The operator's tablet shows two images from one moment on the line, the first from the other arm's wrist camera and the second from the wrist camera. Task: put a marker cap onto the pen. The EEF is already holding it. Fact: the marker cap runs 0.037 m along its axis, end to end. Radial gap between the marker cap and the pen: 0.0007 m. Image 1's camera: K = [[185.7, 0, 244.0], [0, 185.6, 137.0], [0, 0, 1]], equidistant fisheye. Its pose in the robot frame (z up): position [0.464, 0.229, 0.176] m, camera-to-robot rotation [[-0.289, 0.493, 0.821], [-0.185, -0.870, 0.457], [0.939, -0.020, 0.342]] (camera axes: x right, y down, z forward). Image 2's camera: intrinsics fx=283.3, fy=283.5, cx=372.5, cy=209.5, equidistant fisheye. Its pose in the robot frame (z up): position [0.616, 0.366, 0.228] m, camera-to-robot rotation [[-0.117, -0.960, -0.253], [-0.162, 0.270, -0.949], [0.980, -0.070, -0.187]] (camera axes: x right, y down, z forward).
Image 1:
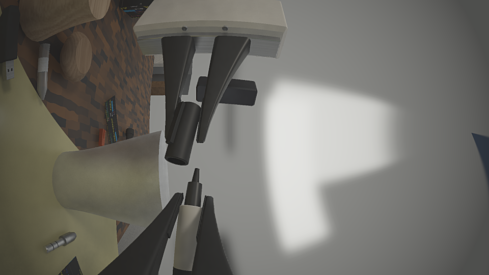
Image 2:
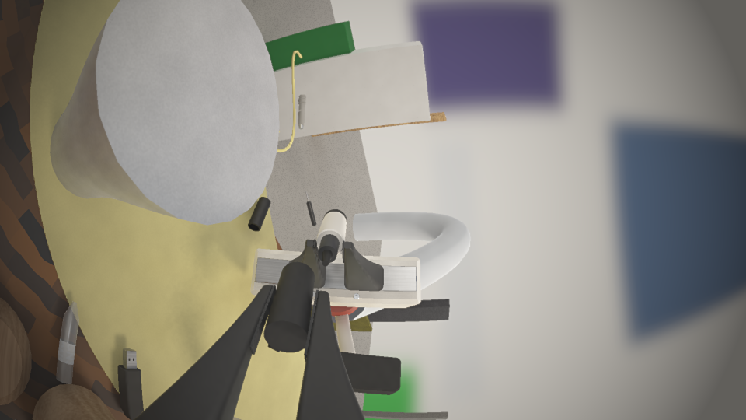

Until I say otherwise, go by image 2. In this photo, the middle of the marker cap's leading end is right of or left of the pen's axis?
left

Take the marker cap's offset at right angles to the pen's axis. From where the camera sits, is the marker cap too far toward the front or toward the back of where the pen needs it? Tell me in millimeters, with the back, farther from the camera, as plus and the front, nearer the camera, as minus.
+9.6 mm

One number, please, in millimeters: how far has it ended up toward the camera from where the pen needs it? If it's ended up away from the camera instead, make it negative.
-9.6 mm

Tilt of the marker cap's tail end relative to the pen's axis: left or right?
right

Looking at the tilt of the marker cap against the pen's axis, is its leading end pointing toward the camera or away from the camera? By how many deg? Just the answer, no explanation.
toward, 3 degrees

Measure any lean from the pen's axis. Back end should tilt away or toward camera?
toward
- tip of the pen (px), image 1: [197, 168]
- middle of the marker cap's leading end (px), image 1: [176, 161]
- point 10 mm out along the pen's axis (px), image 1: [199, 153]
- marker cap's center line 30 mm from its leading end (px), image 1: [188, 117]
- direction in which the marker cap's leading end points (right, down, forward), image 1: [-0.10, 0.88, -0.46]
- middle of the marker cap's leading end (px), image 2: [298, 276]
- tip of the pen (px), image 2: [325, 263]
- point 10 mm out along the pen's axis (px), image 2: [323, 274]
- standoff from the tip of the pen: 0.8 mm
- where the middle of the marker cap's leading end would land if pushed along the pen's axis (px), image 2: [298, 275]
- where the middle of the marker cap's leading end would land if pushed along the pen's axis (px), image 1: [176, 162]
